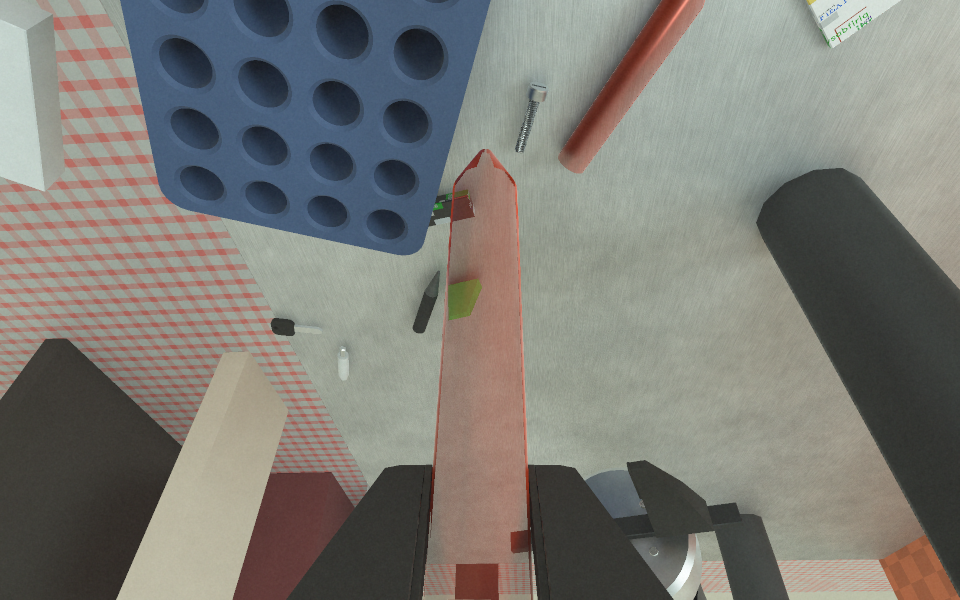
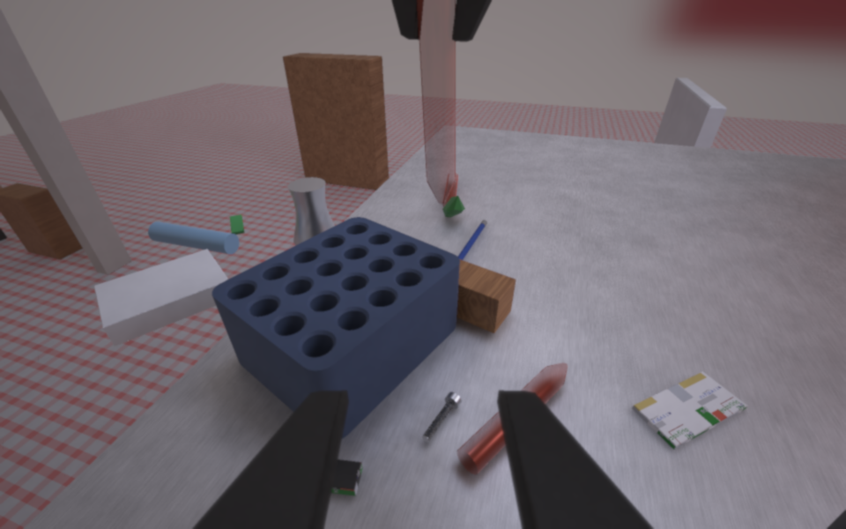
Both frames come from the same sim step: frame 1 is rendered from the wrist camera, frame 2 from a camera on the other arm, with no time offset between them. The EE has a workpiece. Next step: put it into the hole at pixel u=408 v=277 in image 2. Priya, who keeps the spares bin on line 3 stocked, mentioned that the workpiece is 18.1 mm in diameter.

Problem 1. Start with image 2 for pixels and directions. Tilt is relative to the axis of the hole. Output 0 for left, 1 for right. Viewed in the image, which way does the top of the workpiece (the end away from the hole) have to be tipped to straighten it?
1

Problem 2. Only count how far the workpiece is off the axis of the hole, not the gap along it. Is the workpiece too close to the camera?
Yes.

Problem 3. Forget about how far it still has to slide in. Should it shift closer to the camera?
No

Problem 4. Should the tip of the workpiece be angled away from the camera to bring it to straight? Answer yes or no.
no

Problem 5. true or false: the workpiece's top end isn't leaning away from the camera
true
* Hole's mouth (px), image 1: (418, 57)
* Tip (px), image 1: (485, 155)
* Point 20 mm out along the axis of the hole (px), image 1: (413, 80)
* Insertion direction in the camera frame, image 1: [0.01, -0.74, 0.68]
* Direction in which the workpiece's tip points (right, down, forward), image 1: [0.02, -0.81, 0.59]
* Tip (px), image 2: (441, 202)
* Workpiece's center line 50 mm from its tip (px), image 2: (439, 126)
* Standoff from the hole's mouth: 69 mm
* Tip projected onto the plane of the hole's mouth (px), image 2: (439, 285)
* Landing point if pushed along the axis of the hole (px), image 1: (485, 59)
